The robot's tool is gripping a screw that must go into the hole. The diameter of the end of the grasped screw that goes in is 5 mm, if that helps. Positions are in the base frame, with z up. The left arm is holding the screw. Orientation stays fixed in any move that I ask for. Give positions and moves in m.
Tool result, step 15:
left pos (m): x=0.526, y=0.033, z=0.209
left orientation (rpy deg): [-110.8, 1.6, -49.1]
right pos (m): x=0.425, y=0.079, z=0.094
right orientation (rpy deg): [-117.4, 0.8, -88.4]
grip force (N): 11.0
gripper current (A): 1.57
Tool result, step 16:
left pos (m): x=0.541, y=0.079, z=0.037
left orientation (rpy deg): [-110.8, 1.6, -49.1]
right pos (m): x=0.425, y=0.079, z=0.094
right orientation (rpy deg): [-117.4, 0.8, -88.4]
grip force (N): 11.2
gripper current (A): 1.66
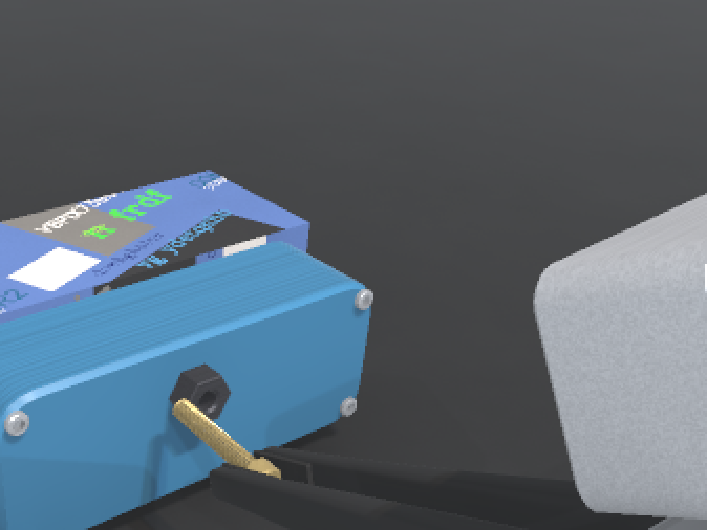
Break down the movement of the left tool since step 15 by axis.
x=0.015, y=0.046, z=-0.172
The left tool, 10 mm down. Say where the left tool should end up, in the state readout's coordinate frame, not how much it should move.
x=0.541, y=0.079, z=0.027
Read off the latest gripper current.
1.66 A
